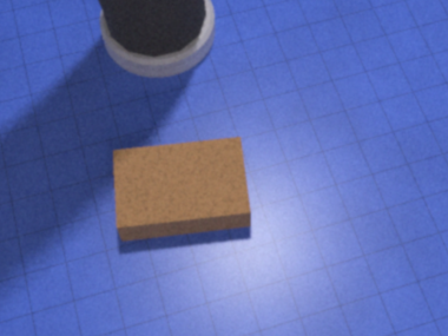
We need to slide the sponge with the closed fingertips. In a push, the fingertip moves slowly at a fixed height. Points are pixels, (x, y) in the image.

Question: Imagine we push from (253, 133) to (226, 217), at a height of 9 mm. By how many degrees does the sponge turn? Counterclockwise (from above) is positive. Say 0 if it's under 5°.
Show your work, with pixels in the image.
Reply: In the image, it goes mostly down.
The center of mass is at (181, 188).
The push's line passes right of the center of mass.
Pushing down, right of the center of mass, turns it clockwise.
Answer: -42
